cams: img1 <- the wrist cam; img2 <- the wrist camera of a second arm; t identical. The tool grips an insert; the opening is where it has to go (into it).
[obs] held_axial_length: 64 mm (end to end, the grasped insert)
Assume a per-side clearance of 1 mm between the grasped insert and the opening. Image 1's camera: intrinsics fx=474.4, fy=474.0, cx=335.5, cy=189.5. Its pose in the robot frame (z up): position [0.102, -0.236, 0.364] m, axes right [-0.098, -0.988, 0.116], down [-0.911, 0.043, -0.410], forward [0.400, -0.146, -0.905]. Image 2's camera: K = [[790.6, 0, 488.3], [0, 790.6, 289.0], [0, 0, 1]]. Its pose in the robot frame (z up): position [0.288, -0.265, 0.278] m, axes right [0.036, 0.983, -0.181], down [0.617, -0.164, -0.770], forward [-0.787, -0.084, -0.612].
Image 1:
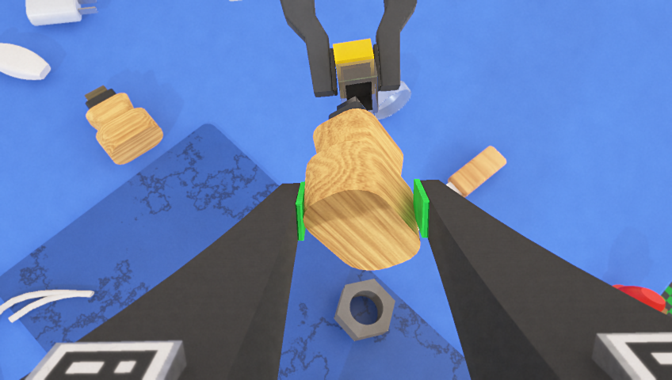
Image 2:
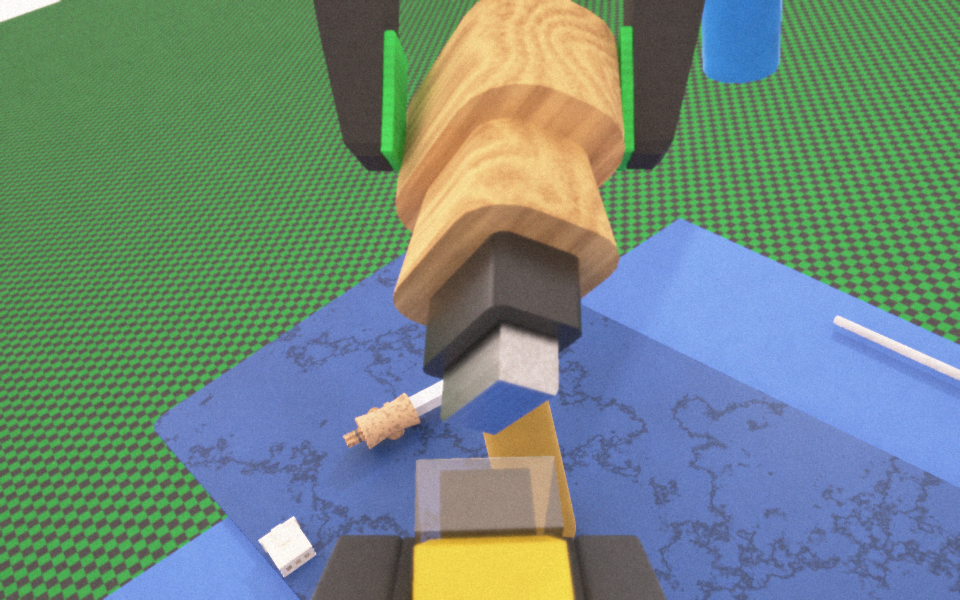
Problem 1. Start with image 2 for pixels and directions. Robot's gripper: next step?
Tilt the insert's tail end 5° to the left and 14° further from the camera, pivoting on its tip. Turn it 27° clockwise, as seen from its tail end. Move the insert 3 mm to the left and 5 mm further from the camera. Then guide it straight in.

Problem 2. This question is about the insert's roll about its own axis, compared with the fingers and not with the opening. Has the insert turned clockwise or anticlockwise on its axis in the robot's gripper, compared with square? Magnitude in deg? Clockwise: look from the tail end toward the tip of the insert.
32° anticlockwise

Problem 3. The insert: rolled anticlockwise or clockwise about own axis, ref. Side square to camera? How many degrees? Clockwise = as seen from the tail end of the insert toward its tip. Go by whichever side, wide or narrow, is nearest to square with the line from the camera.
29° anticlockwise
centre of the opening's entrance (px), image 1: [359, 98]
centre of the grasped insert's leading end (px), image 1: [357, 114]
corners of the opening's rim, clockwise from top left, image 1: [345, 85], [371, 81], [372, 109], [348, 113]
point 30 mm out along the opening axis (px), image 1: [369, 154]
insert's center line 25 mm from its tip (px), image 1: [359, 154]
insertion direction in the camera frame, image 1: [-0.11, -0.87, 0.48]
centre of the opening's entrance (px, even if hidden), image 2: [483, 511]
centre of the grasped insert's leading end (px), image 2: [496, 409]
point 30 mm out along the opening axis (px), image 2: [474, 346]
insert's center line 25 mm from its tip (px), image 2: [501, 263]
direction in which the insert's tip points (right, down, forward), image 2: [-0.03, 0.84, -0.54]
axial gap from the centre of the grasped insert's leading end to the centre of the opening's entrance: 13 mm
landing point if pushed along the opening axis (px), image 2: [502, 488]
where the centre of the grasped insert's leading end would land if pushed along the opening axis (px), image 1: [353, 90]

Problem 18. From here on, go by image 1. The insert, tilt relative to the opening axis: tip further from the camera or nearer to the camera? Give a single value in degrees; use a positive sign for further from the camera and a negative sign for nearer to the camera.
15

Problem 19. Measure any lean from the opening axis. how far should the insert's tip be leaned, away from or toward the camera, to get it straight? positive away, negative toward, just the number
-15°

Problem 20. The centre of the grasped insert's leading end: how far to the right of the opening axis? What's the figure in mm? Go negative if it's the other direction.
-2

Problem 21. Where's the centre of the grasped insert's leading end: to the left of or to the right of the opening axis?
left
